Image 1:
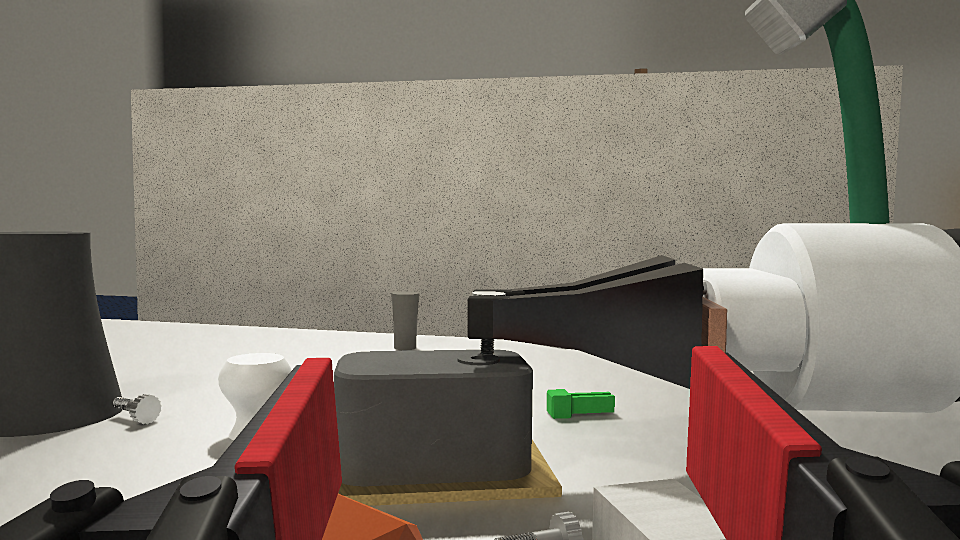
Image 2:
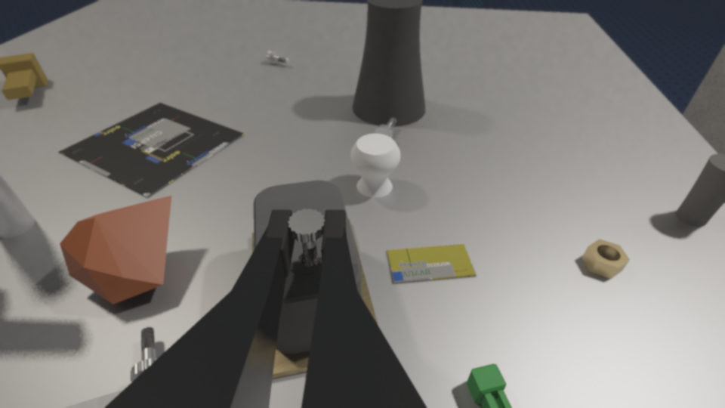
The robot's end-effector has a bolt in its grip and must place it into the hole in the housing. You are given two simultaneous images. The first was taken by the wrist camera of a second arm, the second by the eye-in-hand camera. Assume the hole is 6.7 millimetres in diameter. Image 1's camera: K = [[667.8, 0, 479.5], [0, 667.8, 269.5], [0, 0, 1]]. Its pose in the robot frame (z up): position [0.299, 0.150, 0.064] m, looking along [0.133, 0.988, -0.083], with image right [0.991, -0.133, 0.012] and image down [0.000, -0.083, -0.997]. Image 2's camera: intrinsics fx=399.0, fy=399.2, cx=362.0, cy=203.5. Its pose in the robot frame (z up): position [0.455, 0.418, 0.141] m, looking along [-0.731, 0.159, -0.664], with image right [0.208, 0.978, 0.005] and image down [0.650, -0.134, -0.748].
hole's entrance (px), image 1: (478, 357)
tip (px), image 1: (487, 353)
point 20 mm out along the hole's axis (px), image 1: (479, 309)
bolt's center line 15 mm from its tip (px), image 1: (488, 317)
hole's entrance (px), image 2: (305, 258)
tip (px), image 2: (311, 261)
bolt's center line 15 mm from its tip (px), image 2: (308, 238)
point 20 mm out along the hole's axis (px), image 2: (301, 226)
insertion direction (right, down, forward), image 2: [-0.01, 0.75, 0.66]
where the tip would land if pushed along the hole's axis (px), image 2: (311, 263)
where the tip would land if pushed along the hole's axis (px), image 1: (486, 356)
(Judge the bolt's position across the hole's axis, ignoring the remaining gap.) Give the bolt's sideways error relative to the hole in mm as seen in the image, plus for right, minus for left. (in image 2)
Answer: +2.2 mm
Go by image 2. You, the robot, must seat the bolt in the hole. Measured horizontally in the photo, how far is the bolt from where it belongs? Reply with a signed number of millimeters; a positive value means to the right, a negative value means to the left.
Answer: +2.2 mm
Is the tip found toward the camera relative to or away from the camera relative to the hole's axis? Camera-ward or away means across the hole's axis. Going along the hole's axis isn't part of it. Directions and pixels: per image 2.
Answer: toward
